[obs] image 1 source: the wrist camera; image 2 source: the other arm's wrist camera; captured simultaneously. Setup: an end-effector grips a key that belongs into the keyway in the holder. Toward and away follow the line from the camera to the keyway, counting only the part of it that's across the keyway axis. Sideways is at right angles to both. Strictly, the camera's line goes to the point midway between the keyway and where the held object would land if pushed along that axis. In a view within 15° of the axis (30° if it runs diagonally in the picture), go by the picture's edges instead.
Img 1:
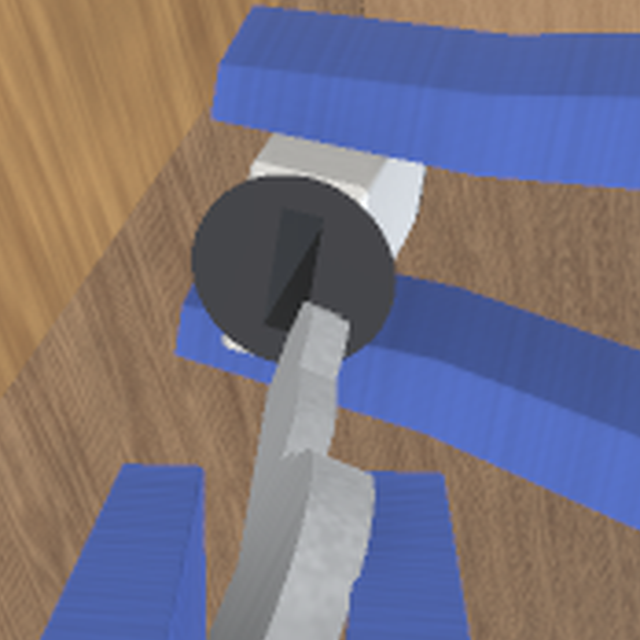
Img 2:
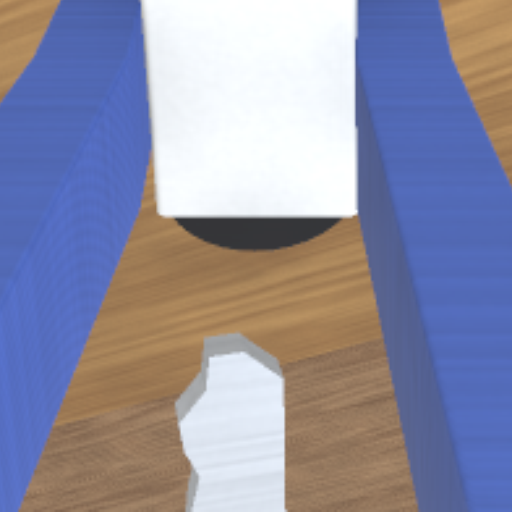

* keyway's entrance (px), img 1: [293, 271]
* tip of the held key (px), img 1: [314, 324]
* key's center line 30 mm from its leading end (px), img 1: [278, 570]
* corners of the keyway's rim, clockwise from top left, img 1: [282, 207], [324, 217], [303, 335], [262, 324]
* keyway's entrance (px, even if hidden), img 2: [261, 180]
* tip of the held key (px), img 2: [223, 344]
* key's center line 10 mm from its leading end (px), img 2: [226, 452]
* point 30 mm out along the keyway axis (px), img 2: [273, 458]
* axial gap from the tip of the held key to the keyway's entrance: 12.6 mm
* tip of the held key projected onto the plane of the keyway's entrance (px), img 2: [216, 219]
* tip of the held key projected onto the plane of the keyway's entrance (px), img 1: [357, 247]
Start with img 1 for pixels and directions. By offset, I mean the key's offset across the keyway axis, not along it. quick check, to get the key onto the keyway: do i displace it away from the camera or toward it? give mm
away from the camera, 4.1 mm
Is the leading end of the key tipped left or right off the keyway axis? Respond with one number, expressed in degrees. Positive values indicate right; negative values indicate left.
-9
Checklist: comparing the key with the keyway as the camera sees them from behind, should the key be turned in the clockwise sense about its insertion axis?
No
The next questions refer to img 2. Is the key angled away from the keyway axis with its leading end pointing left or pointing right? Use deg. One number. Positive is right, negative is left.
+1
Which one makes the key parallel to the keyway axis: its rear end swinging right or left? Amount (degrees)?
right, 1°
